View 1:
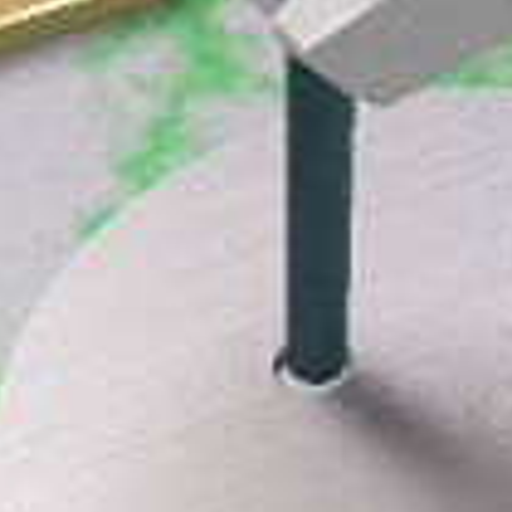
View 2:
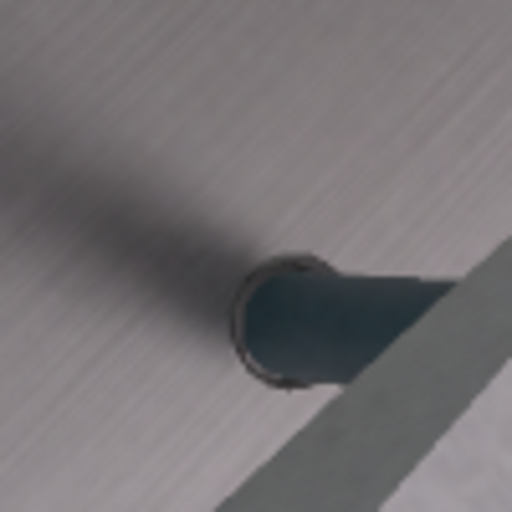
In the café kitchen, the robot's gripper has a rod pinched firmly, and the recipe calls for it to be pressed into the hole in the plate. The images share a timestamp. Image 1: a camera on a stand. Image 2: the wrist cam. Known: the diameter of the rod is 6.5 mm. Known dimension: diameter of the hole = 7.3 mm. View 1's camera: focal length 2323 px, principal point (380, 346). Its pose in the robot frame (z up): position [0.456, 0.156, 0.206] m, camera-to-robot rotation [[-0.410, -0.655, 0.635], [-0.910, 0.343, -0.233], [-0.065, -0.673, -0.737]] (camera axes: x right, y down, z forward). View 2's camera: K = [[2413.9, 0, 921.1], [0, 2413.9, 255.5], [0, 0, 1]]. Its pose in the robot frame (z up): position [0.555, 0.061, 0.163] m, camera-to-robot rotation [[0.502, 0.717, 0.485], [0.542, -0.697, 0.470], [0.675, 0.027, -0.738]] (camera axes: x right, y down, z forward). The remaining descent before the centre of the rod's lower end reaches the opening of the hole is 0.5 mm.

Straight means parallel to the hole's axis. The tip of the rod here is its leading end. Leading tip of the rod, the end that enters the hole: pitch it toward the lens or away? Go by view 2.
Toward the lens

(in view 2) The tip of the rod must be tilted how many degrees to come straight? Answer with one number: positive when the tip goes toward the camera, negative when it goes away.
+6°
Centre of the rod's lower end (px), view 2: (293, 325)
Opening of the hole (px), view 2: (294, 321)
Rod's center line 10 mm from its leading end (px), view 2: (360, 331)
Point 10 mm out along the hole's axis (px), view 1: (304, 297)
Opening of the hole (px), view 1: (313, 364)
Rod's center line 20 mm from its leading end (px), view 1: (318, 229)
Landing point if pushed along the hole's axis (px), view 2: (289, 324)
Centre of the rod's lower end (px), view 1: (316, 360)
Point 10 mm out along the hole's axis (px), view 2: (377, 329)
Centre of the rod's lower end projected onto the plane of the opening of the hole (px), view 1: (316, 363)
